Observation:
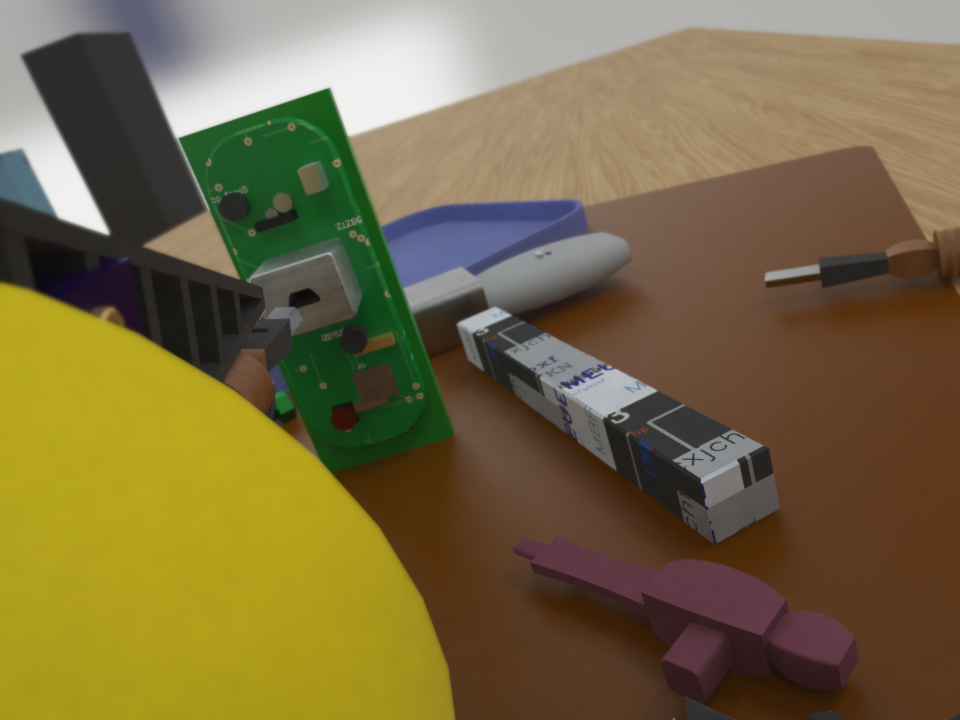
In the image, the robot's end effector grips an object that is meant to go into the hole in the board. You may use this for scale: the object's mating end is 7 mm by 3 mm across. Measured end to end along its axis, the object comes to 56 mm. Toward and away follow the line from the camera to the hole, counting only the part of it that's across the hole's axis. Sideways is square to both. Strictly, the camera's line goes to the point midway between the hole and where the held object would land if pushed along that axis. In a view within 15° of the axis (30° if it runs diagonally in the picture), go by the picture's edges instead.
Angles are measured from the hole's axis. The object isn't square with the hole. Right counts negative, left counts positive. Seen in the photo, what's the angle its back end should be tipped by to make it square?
-1.7°
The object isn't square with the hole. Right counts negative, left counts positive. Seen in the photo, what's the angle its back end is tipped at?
1.7°
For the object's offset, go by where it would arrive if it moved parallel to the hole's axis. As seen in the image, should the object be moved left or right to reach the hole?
Right
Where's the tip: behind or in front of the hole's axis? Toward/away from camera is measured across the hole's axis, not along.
Behind
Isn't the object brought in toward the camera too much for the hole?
No
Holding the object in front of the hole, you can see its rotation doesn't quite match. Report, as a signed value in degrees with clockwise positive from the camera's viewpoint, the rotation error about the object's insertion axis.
+17.1 degrees
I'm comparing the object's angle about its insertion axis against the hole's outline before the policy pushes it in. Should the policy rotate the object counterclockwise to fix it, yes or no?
Yes.
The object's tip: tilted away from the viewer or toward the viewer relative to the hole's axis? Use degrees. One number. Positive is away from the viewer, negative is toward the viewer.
1.4
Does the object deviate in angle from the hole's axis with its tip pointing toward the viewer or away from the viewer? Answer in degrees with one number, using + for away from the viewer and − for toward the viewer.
1.4
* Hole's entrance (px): (302, 298)
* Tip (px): (286, 313)
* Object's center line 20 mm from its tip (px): (264, 342)
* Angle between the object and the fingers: 3.5°
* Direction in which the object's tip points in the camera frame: [-0.03, -0.33, 0.94]
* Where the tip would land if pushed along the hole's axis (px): (294, 300)
